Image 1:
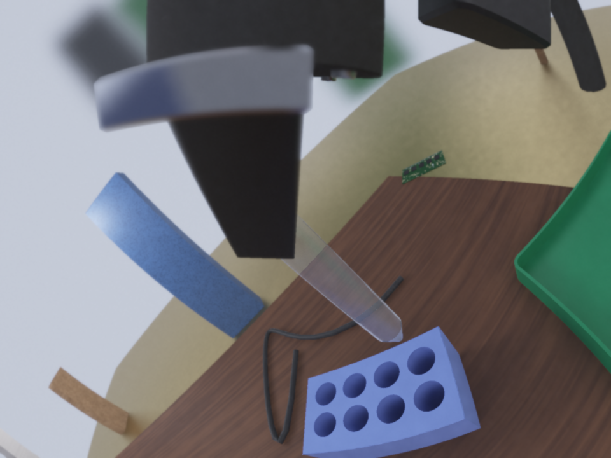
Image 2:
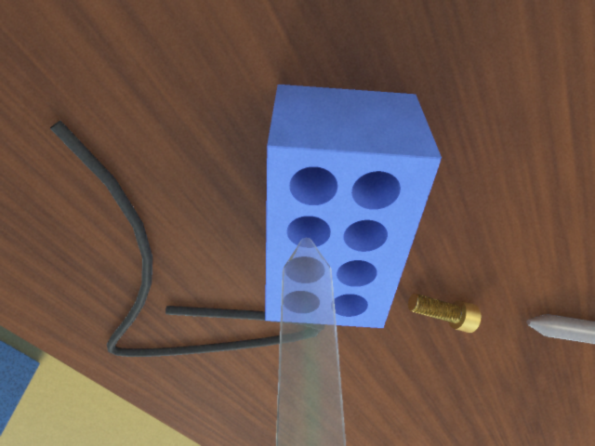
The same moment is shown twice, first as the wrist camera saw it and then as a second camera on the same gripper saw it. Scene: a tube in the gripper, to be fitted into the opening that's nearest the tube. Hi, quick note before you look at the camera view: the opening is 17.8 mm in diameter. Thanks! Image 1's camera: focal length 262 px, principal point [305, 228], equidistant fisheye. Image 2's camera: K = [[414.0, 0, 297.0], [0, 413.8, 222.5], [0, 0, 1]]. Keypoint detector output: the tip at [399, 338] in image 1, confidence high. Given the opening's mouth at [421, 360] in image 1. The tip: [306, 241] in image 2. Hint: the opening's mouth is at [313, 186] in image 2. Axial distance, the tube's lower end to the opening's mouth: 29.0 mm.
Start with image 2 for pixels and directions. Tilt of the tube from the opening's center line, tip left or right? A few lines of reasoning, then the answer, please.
Tip at [306, 241]
50 mm back along its center line: [309, 397]
If it were straight, that would be at [301, 397]
The difference has a component of 8.1 px right
At about 4.45 px/mm, that's 8.1 / 4.45 = 1.8 mm
Its back end leans asin(1.8 / 50) = 2° that way, so its tip points left
=> Left
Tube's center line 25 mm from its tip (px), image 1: [375, 316]
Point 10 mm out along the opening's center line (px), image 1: [414, 354]
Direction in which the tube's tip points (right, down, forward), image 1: [0.65, 0.65, 0.39]
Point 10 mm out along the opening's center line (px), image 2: [313, 204]
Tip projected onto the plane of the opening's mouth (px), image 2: [307, 186]
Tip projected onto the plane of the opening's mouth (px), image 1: [420, 357]
